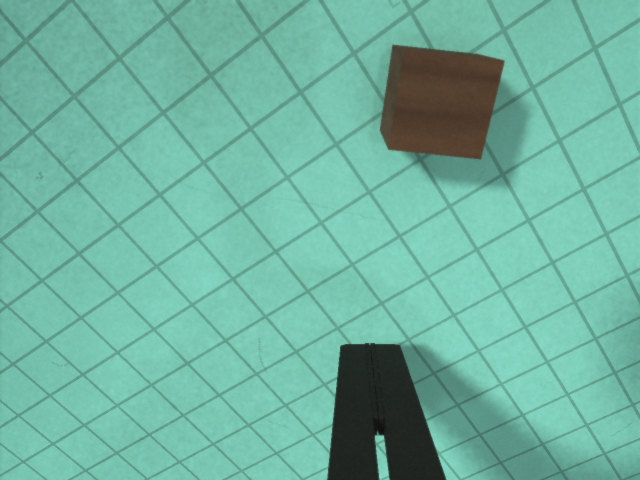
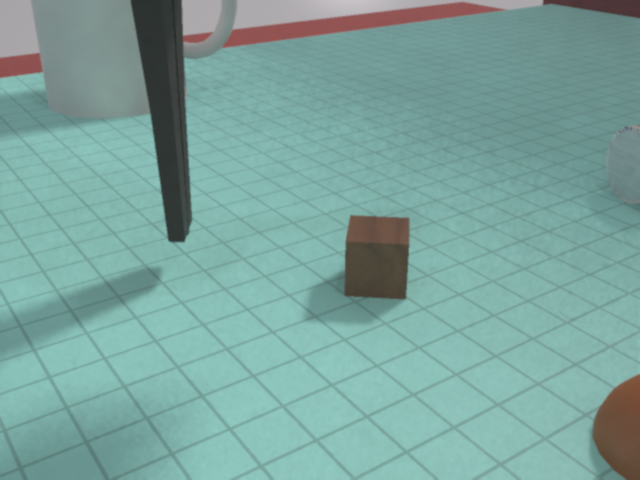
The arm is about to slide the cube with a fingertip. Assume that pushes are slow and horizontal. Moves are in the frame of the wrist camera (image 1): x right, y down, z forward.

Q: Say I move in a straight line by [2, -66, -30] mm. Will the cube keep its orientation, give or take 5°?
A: No.

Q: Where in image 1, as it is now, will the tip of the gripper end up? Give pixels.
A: [391, 88]

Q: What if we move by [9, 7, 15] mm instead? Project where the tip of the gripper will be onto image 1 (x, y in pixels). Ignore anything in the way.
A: [394, 363]
